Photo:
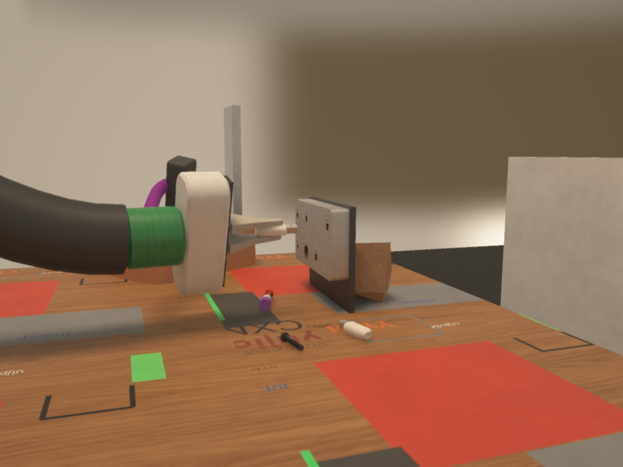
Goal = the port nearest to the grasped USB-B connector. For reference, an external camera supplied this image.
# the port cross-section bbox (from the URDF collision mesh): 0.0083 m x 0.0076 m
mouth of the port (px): (327, 226)
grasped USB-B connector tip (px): (296, 228)
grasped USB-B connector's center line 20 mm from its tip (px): (277, 229)
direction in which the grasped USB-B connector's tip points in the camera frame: [0.96, -0.04, 0.28]
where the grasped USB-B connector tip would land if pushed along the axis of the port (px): (328, 227)
